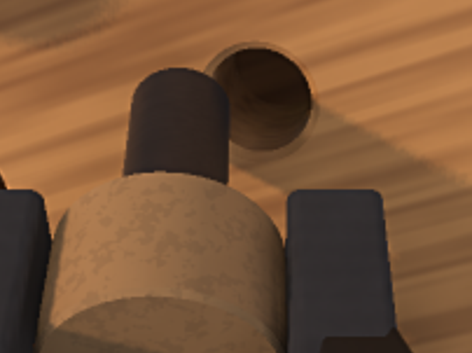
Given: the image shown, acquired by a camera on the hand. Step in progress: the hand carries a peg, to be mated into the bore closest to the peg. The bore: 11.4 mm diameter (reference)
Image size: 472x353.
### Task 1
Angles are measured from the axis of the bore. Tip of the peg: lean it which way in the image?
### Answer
Right
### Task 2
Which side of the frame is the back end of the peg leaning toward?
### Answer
Right
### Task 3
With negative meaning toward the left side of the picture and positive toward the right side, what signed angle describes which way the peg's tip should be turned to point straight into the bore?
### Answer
+9.5°
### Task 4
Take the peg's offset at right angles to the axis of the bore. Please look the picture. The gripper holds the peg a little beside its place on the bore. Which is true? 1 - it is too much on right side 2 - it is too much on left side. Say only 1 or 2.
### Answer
2
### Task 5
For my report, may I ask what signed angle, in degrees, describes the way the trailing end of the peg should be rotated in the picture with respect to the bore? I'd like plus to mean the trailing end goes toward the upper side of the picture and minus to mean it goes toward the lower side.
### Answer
+19.0°
